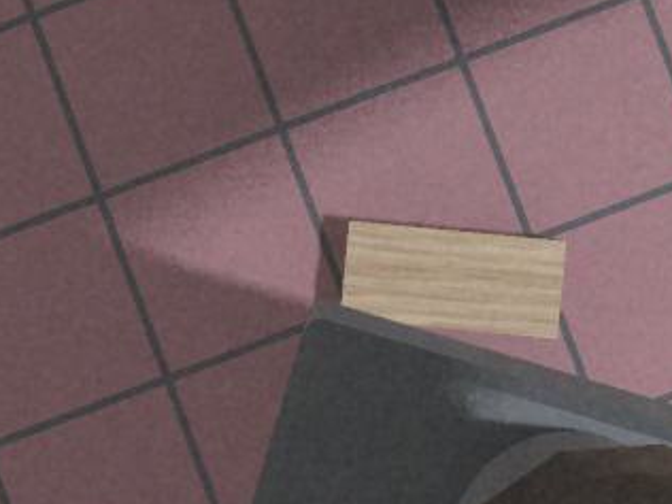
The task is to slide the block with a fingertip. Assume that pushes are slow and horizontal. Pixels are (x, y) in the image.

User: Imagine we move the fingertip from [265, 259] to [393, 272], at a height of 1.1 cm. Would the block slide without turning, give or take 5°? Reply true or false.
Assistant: true
